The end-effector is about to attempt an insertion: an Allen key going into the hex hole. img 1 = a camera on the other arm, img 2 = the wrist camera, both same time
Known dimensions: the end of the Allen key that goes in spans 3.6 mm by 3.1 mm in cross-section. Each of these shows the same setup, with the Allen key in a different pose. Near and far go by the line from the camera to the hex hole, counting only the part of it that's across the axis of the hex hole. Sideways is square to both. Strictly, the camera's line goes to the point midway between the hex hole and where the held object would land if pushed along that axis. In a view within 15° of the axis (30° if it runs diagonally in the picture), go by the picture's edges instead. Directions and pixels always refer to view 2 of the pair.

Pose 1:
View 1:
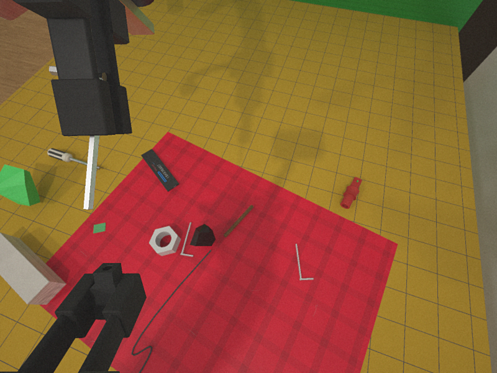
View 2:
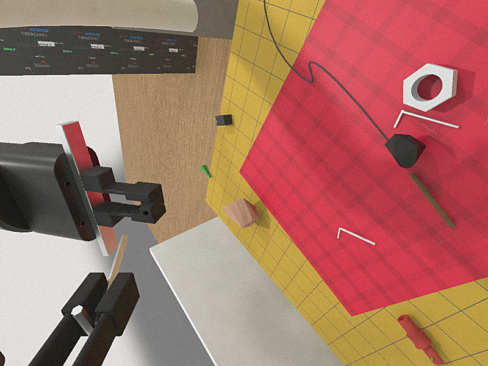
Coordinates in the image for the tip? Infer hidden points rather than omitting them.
[124, 236]
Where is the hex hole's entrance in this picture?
[145, 213]
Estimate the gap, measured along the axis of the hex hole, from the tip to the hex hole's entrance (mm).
28 mm

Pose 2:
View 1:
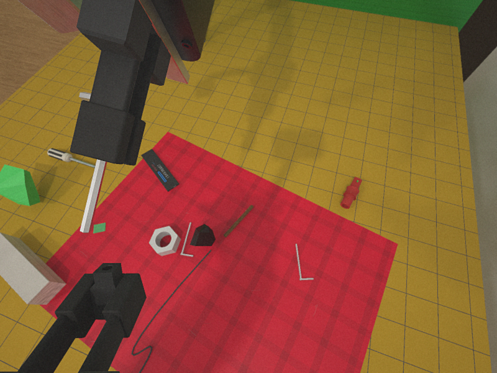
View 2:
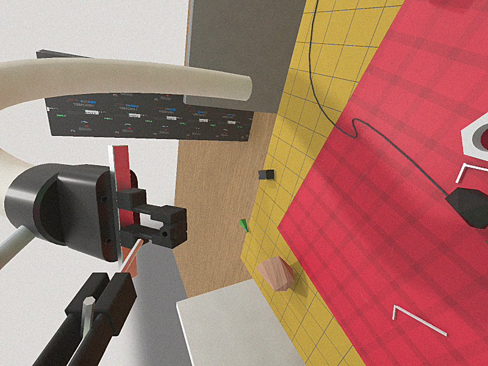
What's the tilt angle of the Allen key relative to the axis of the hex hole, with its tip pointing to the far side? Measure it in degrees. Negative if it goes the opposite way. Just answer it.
1
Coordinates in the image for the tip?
[140, 240]
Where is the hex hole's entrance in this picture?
[164, 234]
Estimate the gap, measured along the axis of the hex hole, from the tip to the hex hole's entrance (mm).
19 mm

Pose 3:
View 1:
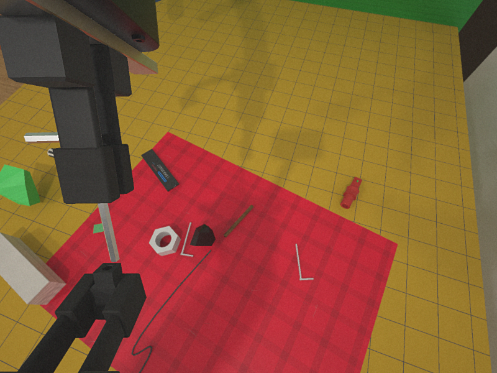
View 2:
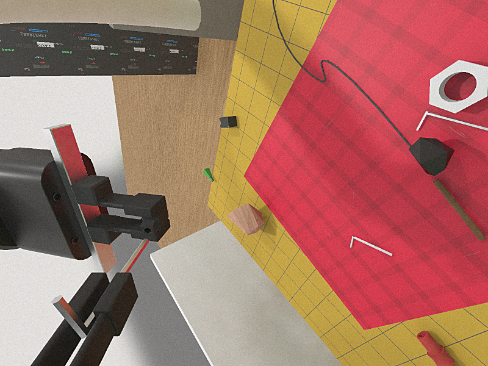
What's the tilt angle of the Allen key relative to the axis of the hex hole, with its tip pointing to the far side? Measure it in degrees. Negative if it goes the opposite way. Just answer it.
-3
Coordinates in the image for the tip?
[146, 240]
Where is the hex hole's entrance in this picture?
[147, 230]
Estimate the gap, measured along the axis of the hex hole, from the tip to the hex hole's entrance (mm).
4 mm

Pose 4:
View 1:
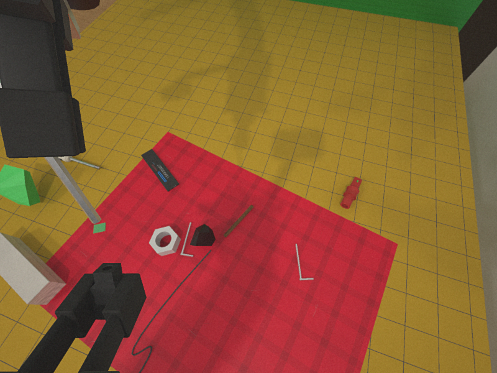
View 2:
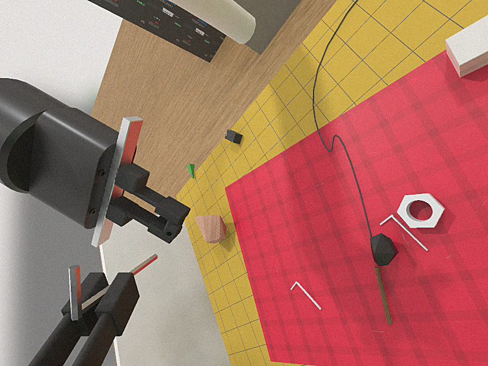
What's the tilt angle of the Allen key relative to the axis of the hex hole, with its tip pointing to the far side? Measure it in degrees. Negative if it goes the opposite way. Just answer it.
12
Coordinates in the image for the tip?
[155, 256]
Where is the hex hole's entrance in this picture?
[169, 234]
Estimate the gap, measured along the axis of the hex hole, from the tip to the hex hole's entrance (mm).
22 mm

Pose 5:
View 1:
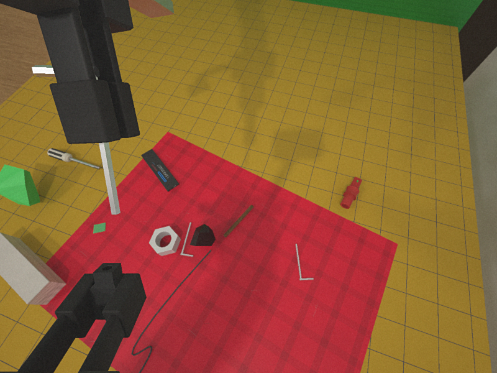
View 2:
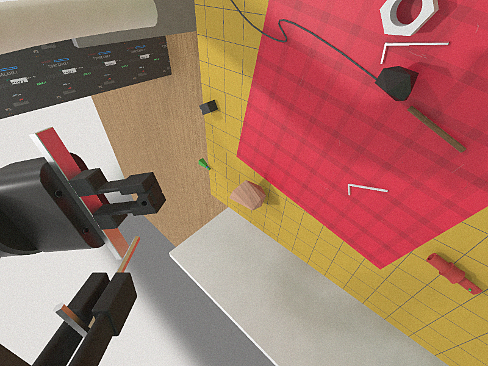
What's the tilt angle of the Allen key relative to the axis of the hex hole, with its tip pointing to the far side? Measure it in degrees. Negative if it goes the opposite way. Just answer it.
-3
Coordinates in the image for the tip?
[137, 237]
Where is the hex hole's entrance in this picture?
[144, 203]
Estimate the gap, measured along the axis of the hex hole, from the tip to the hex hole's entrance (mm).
25 mm
